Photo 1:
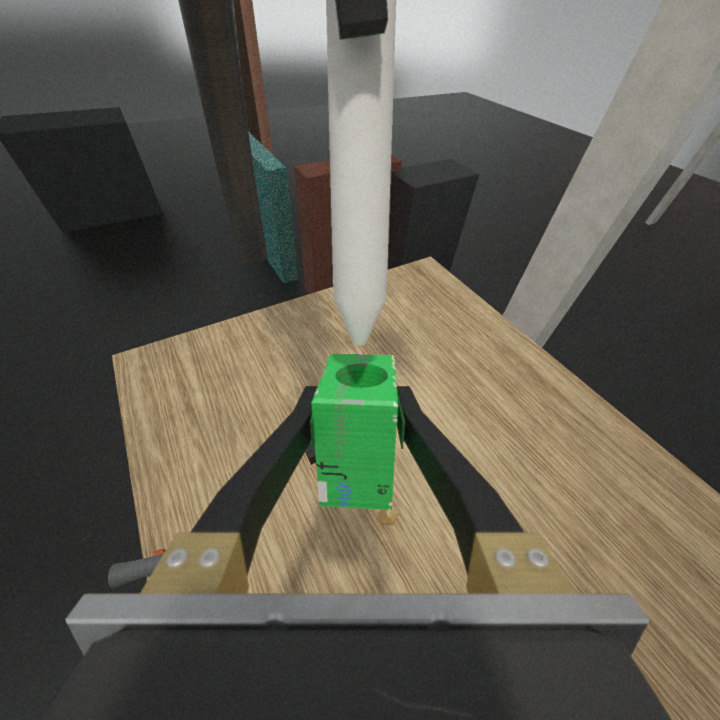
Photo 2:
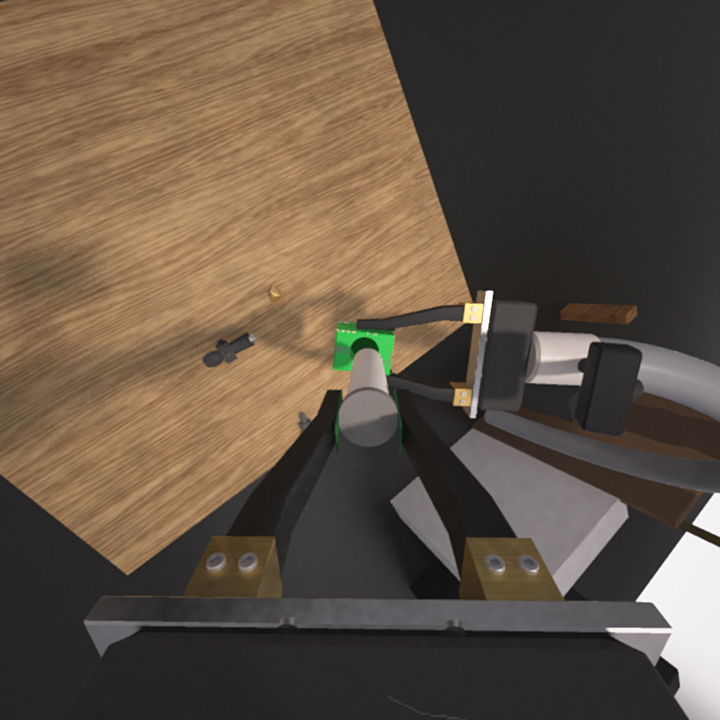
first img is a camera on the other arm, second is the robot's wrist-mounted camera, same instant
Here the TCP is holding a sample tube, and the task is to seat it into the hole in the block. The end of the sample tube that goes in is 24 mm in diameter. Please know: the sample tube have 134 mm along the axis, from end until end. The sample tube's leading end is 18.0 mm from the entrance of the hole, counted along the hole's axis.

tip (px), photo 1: x=359, y=343
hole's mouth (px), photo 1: x=361, y=374
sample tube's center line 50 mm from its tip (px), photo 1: x=360, y=231
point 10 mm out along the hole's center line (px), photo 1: x=361, y=356
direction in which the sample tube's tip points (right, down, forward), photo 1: [0.00, 0.93, 0.38]
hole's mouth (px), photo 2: x=364, y=351
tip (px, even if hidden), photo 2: x=367, y=357
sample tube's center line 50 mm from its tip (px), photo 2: x=367, y=372
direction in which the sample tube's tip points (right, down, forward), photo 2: [0.03, -0.24, 0.97]
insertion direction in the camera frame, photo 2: [-0.03, -0.25, 0.97]
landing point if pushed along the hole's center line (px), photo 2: x=366, y=352
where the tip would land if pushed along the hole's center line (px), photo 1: x=359, y=376

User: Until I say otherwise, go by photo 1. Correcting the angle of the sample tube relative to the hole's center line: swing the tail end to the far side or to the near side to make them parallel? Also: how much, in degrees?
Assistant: near side, 3.1 deg

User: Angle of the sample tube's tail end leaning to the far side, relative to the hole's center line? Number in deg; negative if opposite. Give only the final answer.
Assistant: 3.1

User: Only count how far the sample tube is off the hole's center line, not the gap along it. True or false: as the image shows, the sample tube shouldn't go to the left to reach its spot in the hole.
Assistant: True

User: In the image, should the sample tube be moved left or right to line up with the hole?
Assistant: Right

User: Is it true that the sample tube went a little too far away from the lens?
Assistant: No

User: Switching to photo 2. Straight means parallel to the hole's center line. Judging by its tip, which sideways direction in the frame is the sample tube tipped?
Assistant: Right

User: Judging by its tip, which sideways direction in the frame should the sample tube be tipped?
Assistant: Left

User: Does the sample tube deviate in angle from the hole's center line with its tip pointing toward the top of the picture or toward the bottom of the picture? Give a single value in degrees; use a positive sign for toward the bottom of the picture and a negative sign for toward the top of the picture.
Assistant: 0.4
